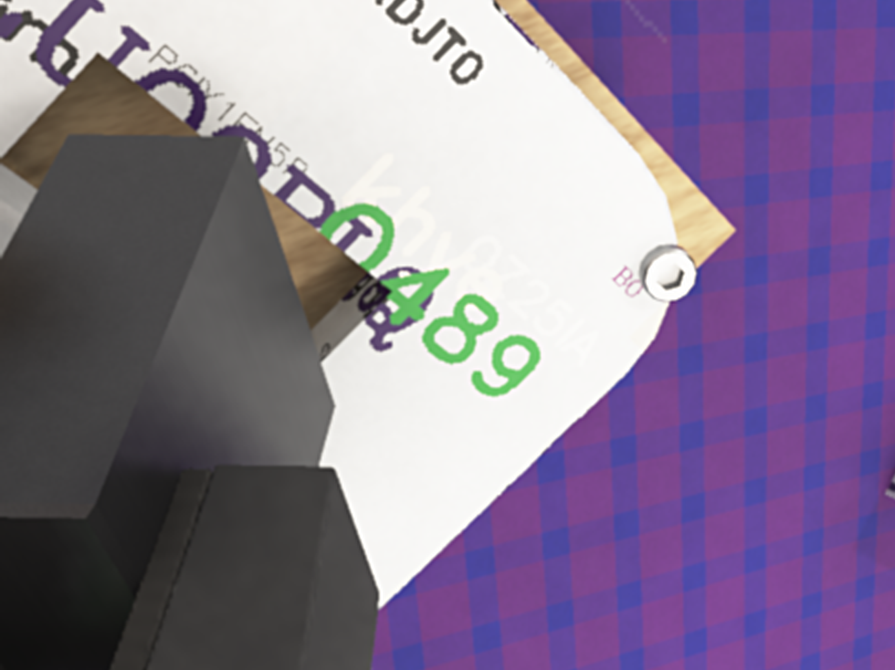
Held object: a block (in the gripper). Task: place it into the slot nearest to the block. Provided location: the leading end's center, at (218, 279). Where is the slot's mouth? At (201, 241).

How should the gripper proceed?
Swing the block's back end 19° to the right and 19° nearer to the camera, pivoting on its leading end. Roll it 36° anticlockwise, as seen from its back end. Move the block 0.9 mm to the left and 0.9 mm nearer to the camera. Then push it straight in.
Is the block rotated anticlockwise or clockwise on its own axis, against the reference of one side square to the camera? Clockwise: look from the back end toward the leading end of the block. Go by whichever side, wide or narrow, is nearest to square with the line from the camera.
anticlockwise
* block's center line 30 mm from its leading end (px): (98, 590)
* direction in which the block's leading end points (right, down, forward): [0.01, -0.78, 0.62]
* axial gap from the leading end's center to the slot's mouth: 5.6 mm
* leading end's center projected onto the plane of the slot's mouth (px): (214, 251)
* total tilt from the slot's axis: 26°
